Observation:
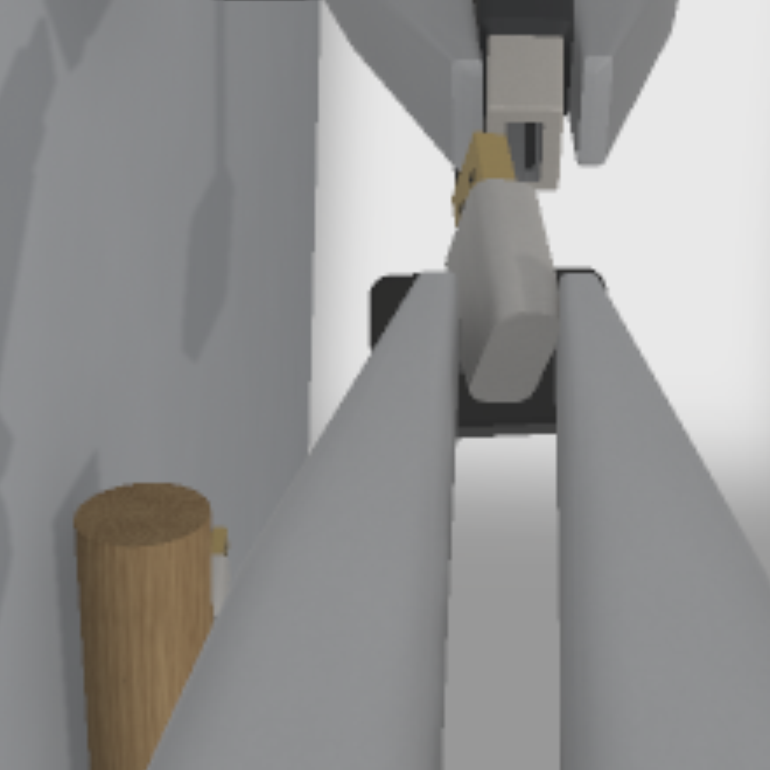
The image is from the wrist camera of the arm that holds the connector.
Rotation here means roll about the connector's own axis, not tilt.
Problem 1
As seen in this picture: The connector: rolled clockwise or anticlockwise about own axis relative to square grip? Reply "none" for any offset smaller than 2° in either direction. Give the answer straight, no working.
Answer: Clockwise
